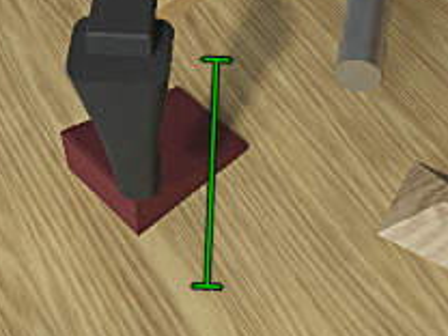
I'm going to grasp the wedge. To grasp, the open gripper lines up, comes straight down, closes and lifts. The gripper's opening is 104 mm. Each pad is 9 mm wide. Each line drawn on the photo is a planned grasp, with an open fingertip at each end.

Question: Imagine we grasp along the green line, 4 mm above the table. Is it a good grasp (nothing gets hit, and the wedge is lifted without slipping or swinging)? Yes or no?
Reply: No
